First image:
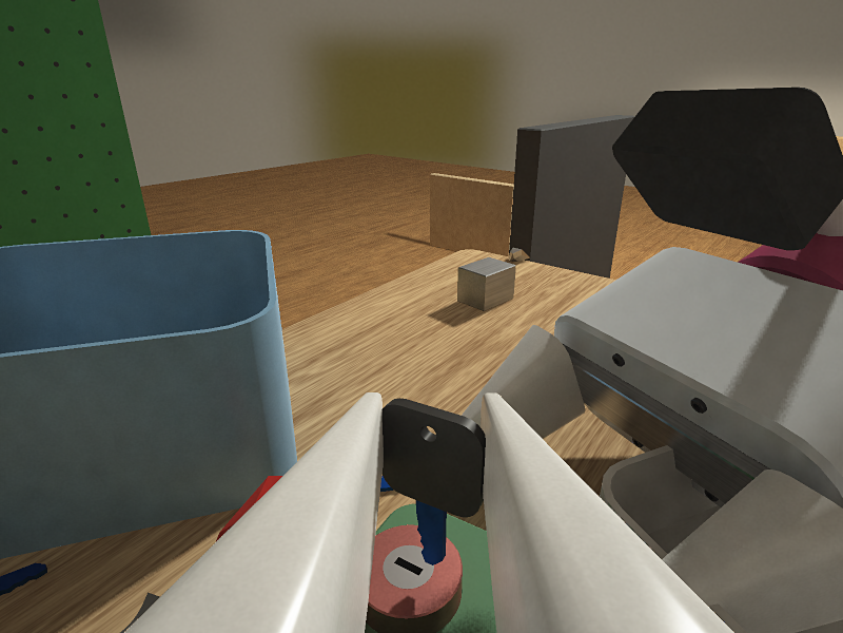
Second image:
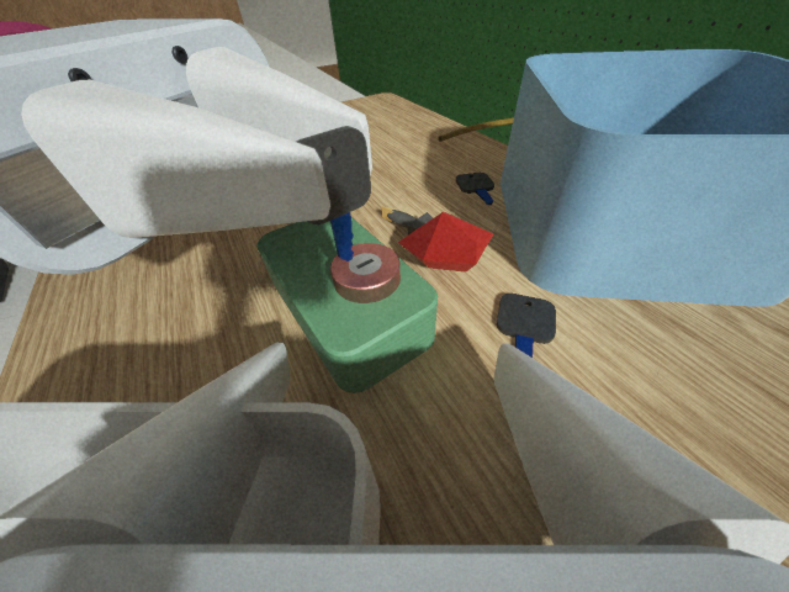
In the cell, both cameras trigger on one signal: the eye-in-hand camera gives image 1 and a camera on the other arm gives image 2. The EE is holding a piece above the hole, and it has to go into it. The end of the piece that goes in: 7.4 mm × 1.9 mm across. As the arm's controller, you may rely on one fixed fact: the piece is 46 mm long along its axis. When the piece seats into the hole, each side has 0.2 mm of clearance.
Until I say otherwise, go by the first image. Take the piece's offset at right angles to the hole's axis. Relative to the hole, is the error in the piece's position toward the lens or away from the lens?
Toward the lens
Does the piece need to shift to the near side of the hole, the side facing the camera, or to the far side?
far
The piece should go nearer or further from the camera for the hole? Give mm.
Further, 3 mm.
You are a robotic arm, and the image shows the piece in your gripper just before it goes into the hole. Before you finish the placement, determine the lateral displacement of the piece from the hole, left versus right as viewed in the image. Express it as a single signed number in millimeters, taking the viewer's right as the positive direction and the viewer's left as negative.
+6 mm
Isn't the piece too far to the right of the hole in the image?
Yes
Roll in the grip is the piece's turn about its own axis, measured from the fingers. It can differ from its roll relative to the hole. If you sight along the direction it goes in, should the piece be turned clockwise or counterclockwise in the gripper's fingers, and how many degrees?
Counterclockwise, 27 degrees
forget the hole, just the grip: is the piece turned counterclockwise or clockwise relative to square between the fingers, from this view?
clockwise
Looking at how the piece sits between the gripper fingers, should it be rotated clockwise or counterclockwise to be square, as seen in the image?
Counterclockwise
